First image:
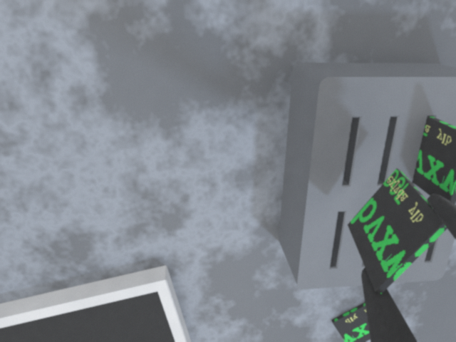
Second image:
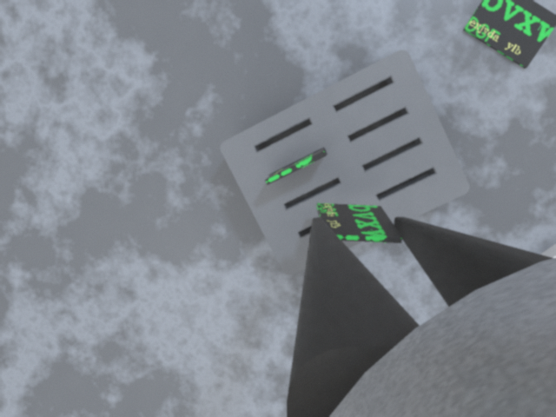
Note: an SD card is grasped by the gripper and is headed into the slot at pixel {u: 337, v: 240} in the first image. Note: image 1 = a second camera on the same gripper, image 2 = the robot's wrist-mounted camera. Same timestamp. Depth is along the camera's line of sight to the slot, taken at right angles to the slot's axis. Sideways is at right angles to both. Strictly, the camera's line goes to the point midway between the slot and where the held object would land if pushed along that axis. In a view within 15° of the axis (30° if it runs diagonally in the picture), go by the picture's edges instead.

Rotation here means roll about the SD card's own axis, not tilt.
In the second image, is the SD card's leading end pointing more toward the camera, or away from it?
away

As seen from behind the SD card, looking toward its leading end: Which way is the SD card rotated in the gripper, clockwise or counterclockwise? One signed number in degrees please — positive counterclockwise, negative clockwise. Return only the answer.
-3

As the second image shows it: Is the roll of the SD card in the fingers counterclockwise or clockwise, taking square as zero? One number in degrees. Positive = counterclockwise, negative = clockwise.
-3

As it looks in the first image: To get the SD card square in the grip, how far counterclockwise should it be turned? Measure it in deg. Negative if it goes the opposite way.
3
